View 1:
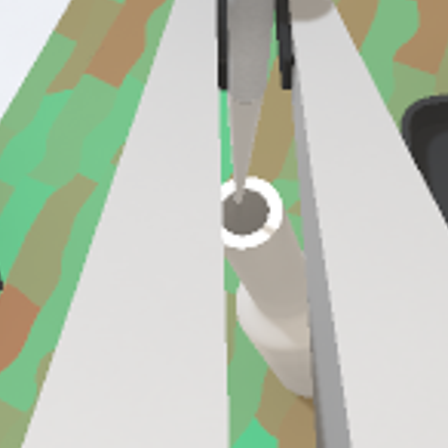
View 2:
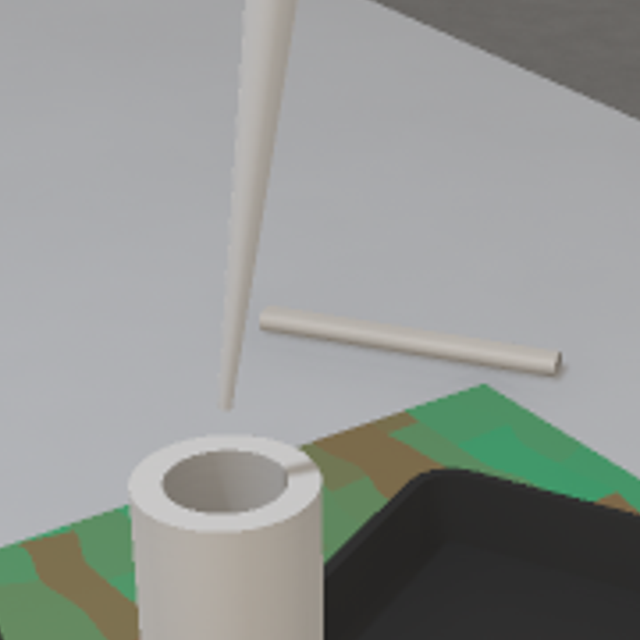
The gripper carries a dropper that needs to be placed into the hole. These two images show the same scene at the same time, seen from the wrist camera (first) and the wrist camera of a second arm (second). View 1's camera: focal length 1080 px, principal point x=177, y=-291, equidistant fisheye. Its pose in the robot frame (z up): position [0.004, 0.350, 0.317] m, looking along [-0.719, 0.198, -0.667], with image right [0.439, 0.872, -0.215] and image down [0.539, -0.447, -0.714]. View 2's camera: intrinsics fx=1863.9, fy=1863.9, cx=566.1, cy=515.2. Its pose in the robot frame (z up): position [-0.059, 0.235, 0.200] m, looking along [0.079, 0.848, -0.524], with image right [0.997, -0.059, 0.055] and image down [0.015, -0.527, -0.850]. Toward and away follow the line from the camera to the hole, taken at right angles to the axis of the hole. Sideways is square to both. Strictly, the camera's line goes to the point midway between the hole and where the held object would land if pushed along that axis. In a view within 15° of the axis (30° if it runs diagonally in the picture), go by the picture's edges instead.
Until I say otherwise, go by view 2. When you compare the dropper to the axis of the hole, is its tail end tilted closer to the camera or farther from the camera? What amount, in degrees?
7° farther
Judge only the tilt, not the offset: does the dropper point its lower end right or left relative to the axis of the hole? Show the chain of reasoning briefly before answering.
Lower end at x=224, y=408
20 mm back along its center line: x=255, y=138
If it were straight, that would be at x=212, y=147
The difference has a component of 44.1 px right
At about 14.88 px/mm, that's 44.1 / 14.88 = 3.0 mm
Its tail end leans asin(3.0 / 20) = 9° that way, so its lower end points left
Final answer: left
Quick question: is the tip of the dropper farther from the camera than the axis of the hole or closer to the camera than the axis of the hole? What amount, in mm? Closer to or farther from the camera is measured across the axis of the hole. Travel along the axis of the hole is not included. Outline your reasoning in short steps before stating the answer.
View 2: lower end at x=224, y=408, hole at x=225, y=481
View 1: lower end at x=238, y=201, hole at x=244, y=212
Let g be the gap along the axis, d the offset away from view 2's camera, and s the offset to the right in view 2
s ≈ 0.2 mm
In view 2 it looks 5.3 mm out along the axis: 0.86 g + 0.51 d = 5.3
In view 1 it looks -0.1 mm across the axis (right is positive): 0.98 d + 0.19 s = -0.1
Solving: g = 6.2 mm, d = -0.1 mm
Final answer: 0.1 mm closer
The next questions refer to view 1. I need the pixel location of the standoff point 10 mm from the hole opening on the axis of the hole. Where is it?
x=234, y=193
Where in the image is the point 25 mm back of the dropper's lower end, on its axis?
x=241, y=154
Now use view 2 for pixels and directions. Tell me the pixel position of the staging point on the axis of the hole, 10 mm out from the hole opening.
x=219, y=362
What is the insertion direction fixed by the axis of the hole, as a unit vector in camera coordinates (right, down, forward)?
[-0.05, 0.85, 0.52]
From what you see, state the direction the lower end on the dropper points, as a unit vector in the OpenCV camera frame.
[-0.18, 0.91, 0.38]
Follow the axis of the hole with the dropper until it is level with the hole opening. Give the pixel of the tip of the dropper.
x=228, y=481
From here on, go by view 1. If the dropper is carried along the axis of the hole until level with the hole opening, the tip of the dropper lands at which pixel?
x=244, y=213
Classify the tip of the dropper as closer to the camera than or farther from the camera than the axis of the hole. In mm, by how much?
0.2 mm closer
